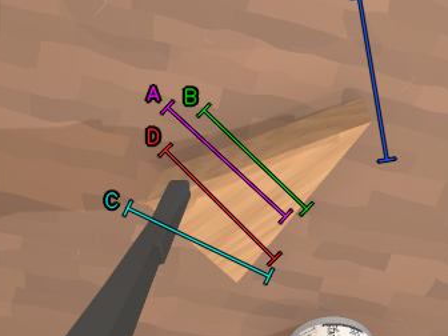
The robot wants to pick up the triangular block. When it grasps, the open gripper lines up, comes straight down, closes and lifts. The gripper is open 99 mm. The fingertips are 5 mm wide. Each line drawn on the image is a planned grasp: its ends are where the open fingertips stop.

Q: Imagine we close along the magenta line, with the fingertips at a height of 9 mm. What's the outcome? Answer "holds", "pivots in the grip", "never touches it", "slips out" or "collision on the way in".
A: holds
